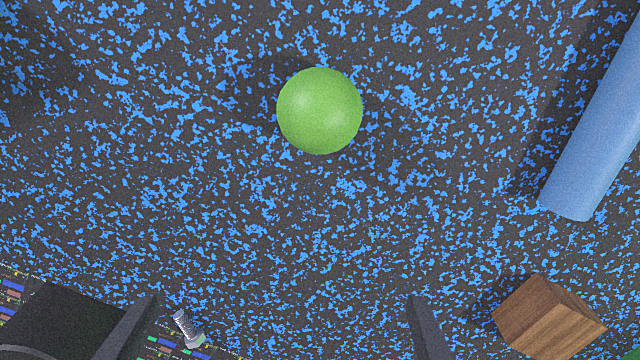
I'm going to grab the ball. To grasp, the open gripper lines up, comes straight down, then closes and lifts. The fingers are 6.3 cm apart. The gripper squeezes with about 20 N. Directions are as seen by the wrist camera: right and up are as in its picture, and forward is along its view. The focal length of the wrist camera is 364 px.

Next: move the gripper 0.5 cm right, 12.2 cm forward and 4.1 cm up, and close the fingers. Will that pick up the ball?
No.

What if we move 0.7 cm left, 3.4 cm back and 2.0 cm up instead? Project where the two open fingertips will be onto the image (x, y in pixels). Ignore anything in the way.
(25, 247) and (415, 247)

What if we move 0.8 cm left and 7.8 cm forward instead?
(215, 247) and (350, 246)

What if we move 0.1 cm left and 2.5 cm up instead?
(154, 205) and (402, 204)
